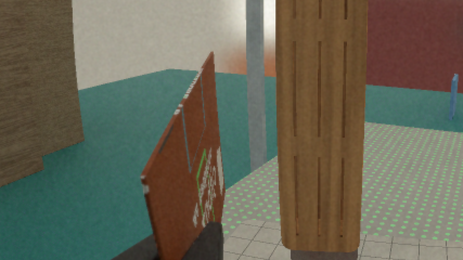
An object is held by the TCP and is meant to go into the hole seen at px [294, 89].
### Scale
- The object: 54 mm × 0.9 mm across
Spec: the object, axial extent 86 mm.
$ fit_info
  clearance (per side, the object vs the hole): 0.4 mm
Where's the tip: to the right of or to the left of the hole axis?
Left

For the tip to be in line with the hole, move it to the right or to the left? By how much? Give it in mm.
Right, 15.7 mm

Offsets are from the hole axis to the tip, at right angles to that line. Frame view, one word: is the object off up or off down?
up

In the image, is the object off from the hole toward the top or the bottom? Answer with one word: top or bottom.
top

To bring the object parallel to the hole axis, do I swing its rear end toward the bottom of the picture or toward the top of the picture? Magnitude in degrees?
Up, 6°

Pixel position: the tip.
(217, 125)

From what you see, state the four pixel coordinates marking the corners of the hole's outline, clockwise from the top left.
(292, 42), (296, 42), (296, 135), (293, 135)

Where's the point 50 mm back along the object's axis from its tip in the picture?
(198, 201)

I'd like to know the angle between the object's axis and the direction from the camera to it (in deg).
23°

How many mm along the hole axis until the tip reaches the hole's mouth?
Unclear when looking along the axis: roughly 80 to 104 mm. A look from the side would help.

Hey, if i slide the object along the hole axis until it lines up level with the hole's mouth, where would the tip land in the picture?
(266, 80)

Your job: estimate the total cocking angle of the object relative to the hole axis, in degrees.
13°
